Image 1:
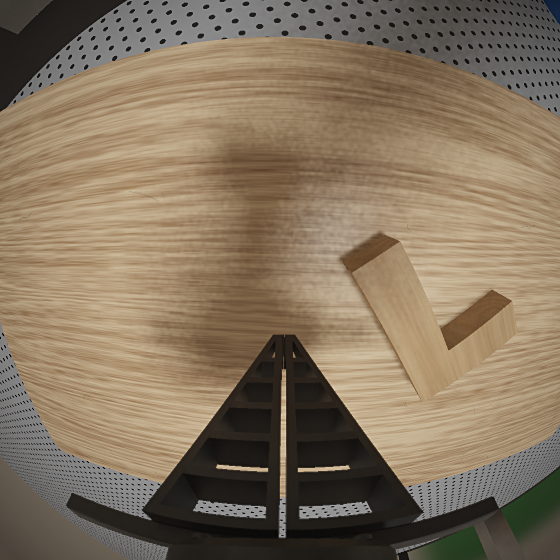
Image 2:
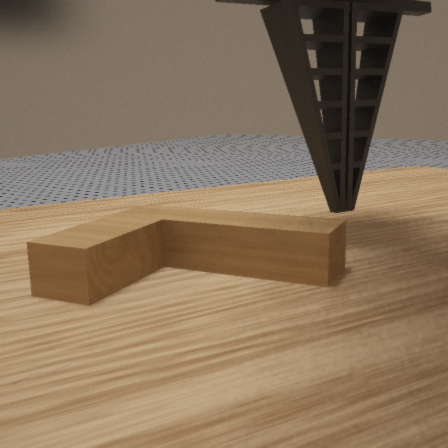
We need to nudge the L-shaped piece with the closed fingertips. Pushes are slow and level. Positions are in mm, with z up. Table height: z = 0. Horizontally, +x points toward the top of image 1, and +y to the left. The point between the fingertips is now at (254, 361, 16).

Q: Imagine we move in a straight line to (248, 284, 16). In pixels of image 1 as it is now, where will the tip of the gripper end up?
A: (416, 345)

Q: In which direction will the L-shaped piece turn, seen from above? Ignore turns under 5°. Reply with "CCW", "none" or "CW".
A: none
